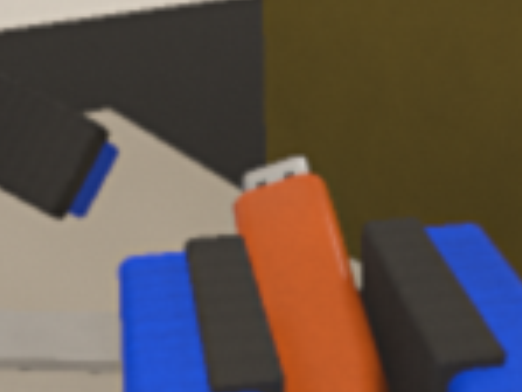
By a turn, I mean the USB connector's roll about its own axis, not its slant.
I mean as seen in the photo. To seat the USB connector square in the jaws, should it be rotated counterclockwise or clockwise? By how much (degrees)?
18° clockwise
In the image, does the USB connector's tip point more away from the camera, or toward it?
away
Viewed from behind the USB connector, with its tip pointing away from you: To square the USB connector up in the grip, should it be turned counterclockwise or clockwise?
clockwise
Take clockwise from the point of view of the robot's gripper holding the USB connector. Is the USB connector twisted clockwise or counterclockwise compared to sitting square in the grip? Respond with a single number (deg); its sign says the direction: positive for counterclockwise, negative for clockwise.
18
